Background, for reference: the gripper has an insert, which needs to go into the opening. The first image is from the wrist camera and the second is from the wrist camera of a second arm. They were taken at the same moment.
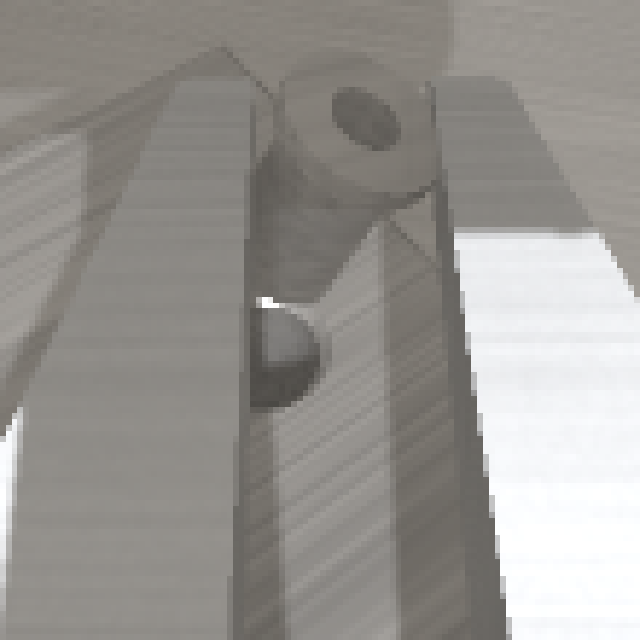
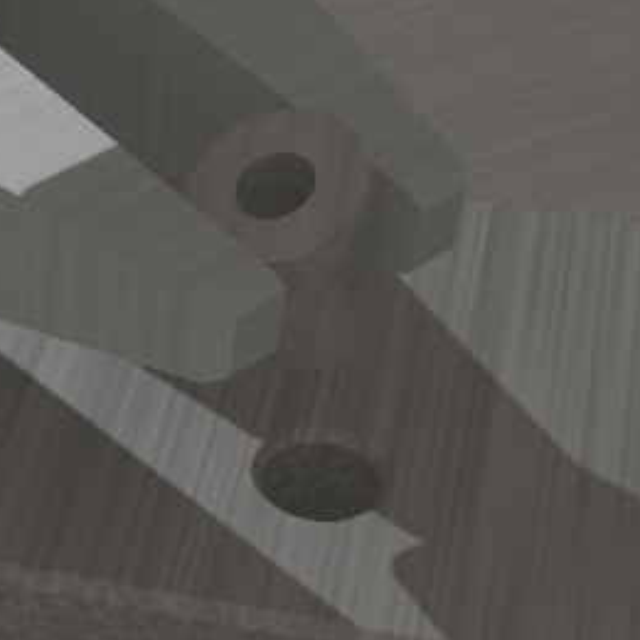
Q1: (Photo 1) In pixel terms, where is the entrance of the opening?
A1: [261, 348]

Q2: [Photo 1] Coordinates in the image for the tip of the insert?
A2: [278, 251]

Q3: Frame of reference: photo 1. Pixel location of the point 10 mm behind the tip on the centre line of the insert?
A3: [330, 171]

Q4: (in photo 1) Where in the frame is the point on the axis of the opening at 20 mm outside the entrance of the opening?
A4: [255, 190]

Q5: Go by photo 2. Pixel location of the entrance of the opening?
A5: [321, 473]

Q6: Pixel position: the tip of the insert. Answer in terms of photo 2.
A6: [312, 316]

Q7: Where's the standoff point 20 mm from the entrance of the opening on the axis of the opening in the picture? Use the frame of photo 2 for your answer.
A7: [359, 276]

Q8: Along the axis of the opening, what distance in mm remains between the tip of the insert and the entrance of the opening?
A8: 16 mm

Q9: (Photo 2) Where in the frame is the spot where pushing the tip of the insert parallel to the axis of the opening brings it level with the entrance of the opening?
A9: [287, 467]

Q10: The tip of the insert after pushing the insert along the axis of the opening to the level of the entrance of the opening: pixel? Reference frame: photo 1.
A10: [281, 372]

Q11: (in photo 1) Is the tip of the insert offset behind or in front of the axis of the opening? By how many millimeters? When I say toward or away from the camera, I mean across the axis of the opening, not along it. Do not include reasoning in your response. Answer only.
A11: 2 mm in front

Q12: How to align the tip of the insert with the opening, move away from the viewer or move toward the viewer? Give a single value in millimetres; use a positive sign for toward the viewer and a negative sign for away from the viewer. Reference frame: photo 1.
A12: -2

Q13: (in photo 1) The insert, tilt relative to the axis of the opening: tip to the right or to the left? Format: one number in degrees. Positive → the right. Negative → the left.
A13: -25

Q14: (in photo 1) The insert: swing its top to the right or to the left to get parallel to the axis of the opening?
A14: left

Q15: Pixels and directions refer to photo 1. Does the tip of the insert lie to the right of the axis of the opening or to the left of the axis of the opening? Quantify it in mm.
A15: 2 mm right

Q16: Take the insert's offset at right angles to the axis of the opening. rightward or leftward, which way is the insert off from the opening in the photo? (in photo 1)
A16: rightward

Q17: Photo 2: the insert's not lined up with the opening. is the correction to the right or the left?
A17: to the right

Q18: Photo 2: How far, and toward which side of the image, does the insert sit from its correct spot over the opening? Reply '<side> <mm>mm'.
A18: left 3mm
